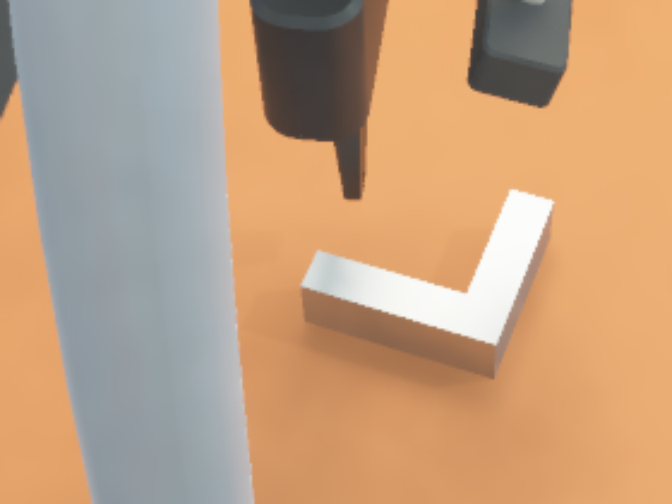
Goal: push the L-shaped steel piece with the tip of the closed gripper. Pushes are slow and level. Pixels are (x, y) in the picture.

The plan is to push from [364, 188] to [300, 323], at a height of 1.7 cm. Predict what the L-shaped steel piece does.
It slides, and turns counterclockwise by about 30° (seen from above).
